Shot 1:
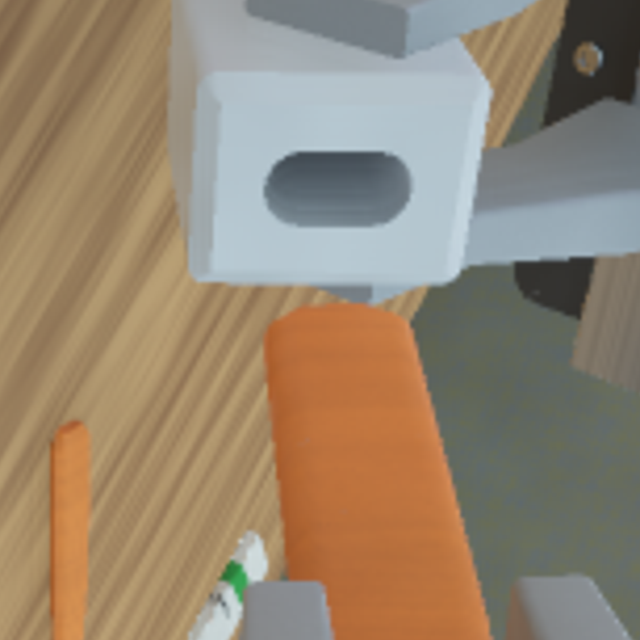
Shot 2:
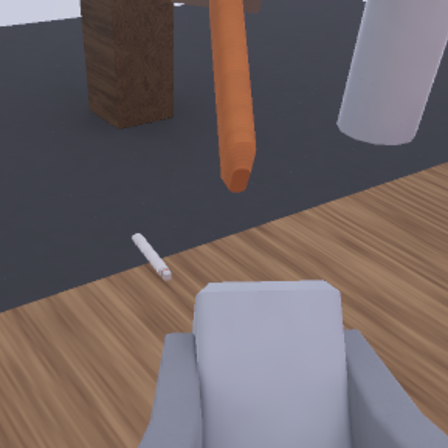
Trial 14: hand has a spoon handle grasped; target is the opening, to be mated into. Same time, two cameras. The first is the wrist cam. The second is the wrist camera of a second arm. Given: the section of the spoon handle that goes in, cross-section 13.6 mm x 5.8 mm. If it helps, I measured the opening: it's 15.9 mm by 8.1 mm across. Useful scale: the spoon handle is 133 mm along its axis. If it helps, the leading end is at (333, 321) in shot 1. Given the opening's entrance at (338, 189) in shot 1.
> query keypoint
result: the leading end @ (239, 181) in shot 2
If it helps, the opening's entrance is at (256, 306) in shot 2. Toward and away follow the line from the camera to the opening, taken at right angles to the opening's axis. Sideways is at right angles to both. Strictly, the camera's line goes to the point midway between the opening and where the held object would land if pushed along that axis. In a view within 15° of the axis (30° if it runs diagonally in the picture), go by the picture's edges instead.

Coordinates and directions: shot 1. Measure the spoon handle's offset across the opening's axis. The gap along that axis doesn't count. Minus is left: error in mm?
-4.7 mm
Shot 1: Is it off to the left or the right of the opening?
left
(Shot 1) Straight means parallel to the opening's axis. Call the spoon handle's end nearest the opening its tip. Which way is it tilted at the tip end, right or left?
right
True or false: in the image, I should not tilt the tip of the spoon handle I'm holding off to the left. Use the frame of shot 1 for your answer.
False
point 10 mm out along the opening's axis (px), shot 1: (353, 228)
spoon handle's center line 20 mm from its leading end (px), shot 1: (354, 436)
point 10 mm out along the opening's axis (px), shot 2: (254, 255)
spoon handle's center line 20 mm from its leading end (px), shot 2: (232, 96)
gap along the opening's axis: 27.7 mm
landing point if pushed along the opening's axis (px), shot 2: (245, 313)
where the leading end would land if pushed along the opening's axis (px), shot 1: (295, 202)
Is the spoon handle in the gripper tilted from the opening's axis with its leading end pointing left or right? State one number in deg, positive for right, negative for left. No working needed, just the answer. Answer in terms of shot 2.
2
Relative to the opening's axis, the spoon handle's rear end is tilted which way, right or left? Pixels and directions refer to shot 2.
left
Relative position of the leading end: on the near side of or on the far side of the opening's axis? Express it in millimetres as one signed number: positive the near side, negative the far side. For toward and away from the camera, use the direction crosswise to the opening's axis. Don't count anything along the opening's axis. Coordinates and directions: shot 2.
-4.2
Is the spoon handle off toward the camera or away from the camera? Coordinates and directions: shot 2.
away from the camera
